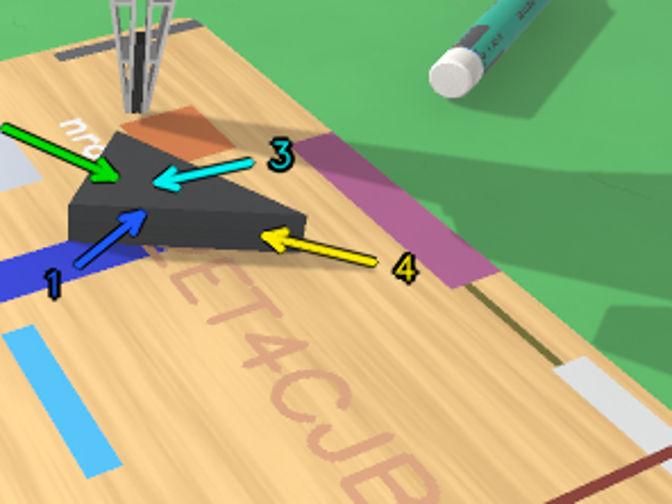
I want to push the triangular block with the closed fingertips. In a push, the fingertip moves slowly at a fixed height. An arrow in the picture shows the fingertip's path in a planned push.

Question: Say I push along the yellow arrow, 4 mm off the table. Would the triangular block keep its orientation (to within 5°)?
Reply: Yes.

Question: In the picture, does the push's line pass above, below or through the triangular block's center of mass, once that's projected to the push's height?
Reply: Through it

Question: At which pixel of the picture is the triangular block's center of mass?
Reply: (160, 200)

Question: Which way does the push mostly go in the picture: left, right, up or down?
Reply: left
